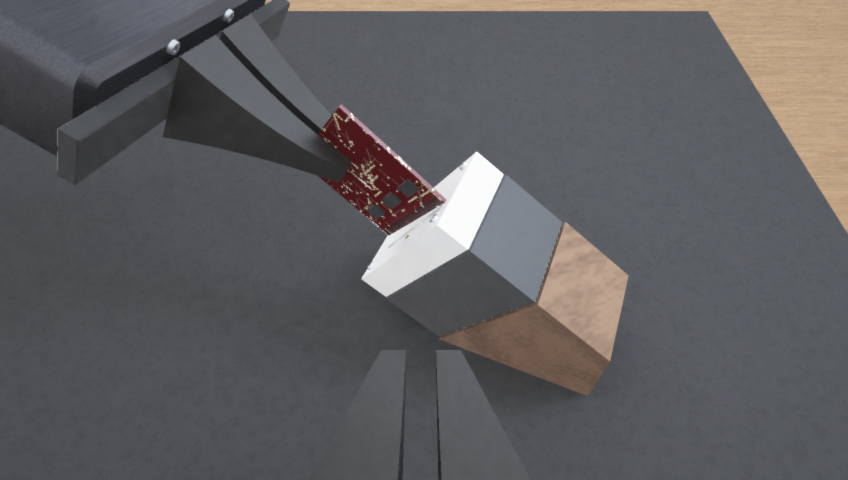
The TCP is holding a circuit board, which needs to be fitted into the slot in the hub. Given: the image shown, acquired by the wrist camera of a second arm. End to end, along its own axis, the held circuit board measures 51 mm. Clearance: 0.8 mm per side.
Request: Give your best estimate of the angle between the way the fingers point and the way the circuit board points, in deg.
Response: 10 degrees

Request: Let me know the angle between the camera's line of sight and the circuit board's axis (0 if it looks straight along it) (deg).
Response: 78 degrees

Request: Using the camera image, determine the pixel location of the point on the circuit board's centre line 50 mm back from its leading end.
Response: [318, 135]

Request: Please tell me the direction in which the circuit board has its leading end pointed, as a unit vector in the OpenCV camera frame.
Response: [0.73, 0.63, 0.25]

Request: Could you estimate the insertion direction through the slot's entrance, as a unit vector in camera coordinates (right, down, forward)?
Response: [0.77, 0.60, 0.22]

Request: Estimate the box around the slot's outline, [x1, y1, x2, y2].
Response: [385, 204, 443, 250]

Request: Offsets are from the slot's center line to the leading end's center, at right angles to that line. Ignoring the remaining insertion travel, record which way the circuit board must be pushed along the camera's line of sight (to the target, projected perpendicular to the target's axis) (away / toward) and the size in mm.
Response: Away, 5.1 mm

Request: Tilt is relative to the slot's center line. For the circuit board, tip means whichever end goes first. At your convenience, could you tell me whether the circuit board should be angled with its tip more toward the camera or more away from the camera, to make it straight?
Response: Toward

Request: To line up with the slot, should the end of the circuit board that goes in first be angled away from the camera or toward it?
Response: toward

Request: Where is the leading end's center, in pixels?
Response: [415, 219]

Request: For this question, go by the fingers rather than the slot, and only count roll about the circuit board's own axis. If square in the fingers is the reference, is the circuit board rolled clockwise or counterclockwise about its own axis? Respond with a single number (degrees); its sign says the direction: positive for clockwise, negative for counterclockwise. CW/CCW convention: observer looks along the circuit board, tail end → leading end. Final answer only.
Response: +19

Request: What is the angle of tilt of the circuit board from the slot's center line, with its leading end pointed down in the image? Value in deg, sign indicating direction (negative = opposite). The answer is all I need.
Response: +3

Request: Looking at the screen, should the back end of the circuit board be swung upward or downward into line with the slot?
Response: downward

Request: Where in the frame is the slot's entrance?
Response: [411, 229]

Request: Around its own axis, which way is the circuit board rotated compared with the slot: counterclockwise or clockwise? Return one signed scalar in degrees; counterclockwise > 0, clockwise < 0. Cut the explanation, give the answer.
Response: -4

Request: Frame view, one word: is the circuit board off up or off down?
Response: up

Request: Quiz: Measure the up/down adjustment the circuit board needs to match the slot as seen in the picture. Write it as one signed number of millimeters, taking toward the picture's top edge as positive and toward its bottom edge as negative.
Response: -4.1 mm

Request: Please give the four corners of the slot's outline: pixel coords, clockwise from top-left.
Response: [388, 245], [443, 204], [439, 209], [385, 250]

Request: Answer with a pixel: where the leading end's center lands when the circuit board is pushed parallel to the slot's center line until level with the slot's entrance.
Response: [419, 223]
